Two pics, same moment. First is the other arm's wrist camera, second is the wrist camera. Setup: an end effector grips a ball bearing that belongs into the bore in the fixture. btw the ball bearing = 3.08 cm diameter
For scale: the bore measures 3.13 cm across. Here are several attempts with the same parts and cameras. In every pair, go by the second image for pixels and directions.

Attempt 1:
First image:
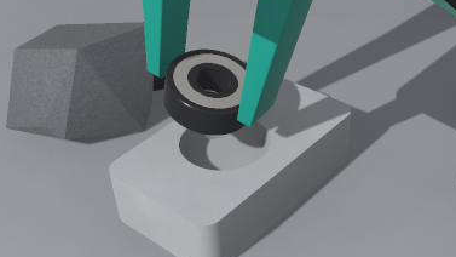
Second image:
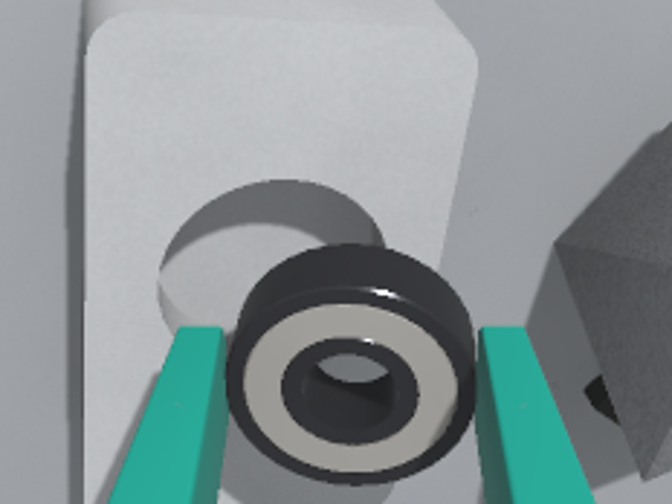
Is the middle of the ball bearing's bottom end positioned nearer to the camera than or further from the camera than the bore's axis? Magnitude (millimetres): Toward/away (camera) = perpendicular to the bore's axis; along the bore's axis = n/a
further, 6 mm
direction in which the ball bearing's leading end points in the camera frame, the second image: [0.07, -0.55, 0.83]
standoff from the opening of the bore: 11 mm

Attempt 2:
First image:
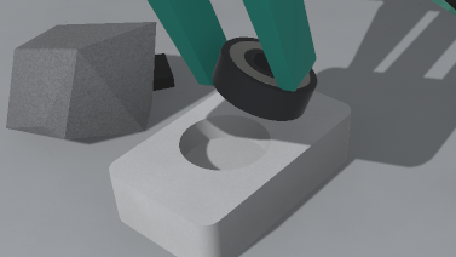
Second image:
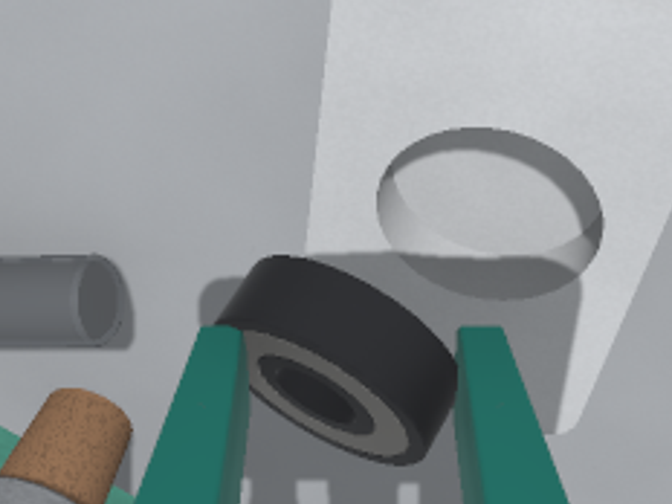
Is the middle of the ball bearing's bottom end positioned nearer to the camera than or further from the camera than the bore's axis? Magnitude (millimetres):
further, 4 mm
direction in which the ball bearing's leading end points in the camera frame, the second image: [0.49, -0.78, 0.40]
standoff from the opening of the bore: 23 mm

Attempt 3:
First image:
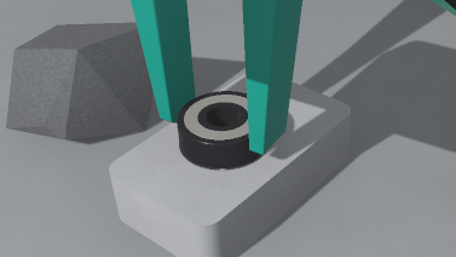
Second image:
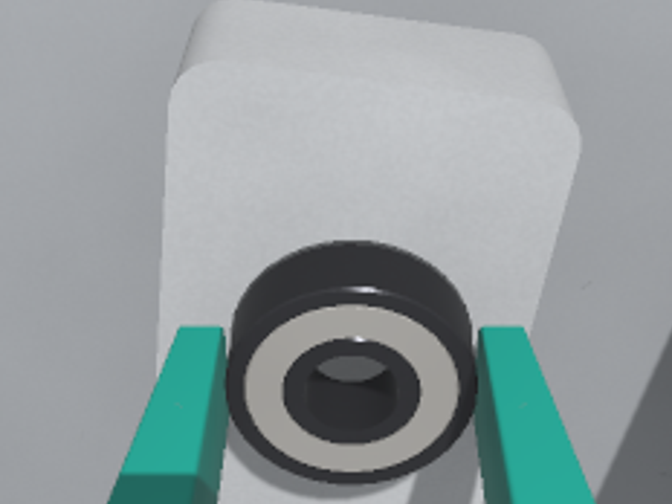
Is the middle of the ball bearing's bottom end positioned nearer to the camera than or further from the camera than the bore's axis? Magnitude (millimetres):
0 mm
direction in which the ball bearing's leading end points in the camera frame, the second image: [0.00, -0.56, 0.83]
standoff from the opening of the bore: 1 mm
